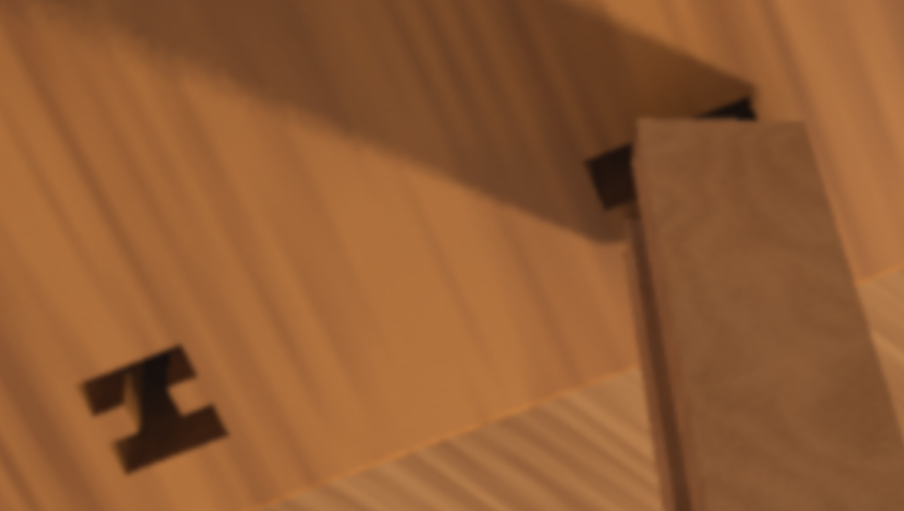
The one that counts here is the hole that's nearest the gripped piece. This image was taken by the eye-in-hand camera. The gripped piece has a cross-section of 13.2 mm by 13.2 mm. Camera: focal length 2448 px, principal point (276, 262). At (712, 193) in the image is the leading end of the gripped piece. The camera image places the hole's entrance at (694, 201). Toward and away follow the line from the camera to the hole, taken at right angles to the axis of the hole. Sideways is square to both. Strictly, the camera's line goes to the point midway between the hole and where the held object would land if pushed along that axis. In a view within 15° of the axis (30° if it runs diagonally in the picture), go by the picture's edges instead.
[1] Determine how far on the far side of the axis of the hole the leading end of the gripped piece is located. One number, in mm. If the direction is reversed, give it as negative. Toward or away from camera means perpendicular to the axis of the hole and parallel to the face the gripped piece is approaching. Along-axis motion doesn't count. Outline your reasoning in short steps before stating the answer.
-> Leading end at (712, 193), hole at (694, 201)
Gap along the axis ≈ 2.1 mm
Pushed straight in, it lands at (708, 182)
Its miss has a component of 12.8 px to the near side
Scale that way ≈ 10.92 px/mm
Offset = 12.8 / 10.92 = 1.2 mm
Answer: -1.2

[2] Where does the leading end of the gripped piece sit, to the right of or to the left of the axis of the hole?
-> right

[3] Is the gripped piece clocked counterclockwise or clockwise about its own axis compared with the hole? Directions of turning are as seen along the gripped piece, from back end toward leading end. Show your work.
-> Across its leading end, its midline runs from (630, 192) to (795, 195)
Matched to the hole, that would run from (635, 221) to (791, 165)
So it's rolled about 24° clockwise
Answer: clockwise

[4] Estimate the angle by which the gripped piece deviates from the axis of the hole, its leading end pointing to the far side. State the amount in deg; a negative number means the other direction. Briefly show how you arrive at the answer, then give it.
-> If it were straight, the gripped piece would be seen about 28° from end-on
It's seen about 29° from end-on
Its back end leans 29 - 28 = 1° to the far side, so its leading end points to the near side
Answer: -1

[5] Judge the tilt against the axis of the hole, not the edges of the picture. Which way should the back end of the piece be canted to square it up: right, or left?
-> It should be canted right.

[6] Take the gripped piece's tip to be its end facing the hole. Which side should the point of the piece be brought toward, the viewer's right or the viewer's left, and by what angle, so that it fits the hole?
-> The viewer's left, 3°

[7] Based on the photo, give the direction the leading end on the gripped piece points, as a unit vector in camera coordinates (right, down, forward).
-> [0.05, -0.50, 0.87]

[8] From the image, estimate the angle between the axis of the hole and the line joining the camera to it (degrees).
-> 28 degrees

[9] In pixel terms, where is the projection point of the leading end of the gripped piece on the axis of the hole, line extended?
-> (698, 212)

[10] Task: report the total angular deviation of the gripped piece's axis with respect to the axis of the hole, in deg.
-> 4 degrees
